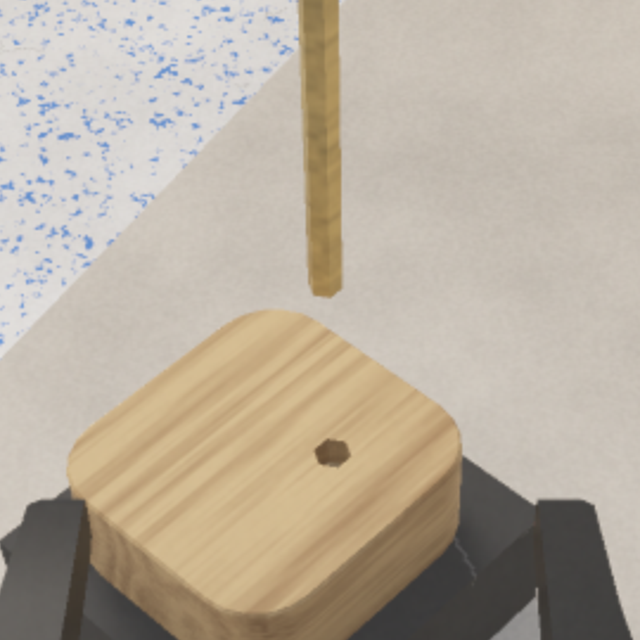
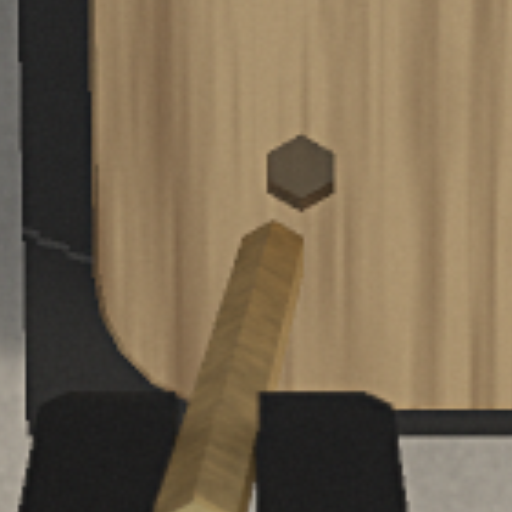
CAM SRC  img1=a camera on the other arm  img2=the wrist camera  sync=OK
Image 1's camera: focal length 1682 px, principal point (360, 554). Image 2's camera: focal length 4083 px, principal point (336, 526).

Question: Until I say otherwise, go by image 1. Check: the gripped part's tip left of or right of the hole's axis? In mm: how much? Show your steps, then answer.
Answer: Tip at (325, 287), hole at (332, 453)
Gap along the axis ≈ 25.5 mm
Pushed straight in, it lands at (333, 463)
Its miss has a component of 0.7 px right
Scale that way ≈ 9.66 px/mm
Offset = 0.7 / 9.66 = 0.1 mm
Answer: Right, 0.1 mm
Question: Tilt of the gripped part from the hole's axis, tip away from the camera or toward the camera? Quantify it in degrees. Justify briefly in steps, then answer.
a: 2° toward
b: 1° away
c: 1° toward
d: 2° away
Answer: If it were straight, the gripped part would be seen about 45° from end-on
It's seen about 43° from end-on
Its rear end leans 45 - 43 = 2° toward the camera, so its tip points away from the camera
Answer: d
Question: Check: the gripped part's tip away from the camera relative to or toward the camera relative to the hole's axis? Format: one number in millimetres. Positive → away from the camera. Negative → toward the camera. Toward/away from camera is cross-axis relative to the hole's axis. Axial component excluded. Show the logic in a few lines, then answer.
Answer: Tip at (325, 287), hole at (332, 453)
Gap along the axis ≈ 25.5 mm
Pushed straight in, it lands at (333, 463)
Its miss has a component of 10.2 px toward the camera
Scale that way ≈ 7.52 px/mm
Offset = 10.2 / 7.52 = 1.4 mm
Answer: -1.4
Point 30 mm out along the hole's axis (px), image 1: (322, 240)
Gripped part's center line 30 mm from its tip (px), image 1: (318, 16)
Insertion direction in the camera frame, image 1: [0.02, 0.58, 0.81]
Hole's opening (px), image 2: (300, 173)
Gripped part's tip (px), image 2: (273, 253)
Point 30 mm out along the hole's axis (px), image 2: (295, 292)
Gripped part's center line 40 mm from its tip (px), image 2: (217, 458)
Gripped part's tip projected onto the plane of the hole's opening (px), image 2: (280, 156)
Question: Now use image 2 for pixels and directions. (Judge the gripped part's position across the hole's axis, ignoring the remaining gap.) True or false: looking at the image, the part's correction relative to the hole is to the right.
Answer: True
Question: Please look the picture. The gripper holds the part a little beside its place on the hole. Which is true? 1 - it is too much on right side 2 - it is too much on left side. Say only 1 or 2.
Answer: 2
